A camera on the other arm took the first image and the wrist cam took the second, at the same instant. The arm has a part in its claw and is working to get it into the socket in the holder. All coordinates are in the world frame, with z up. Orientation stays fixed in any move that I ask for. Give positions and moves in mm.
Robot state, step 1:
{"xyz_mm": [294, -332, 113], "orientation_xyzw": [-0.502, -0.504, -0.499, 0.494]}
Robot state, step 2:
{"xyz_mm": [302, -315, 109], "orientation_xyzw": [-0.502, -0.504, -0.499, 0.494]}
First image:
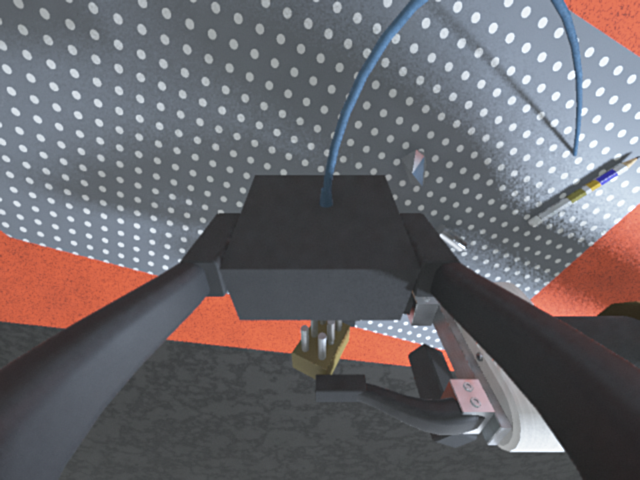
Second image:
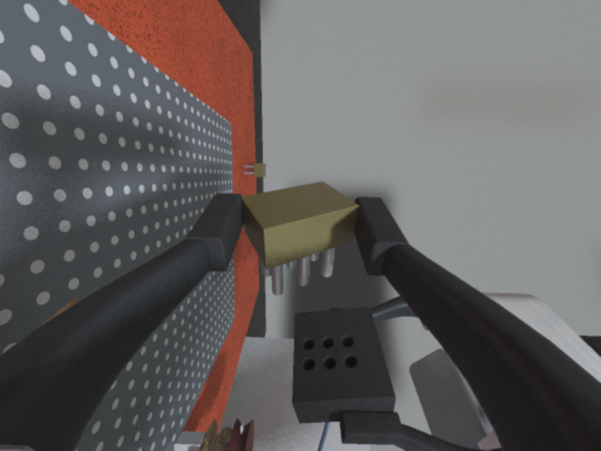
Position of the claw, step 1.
[294, -332, 113]
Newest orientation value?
[-0.502, -0.504, -0.499, 0.494]
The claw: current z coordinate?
109
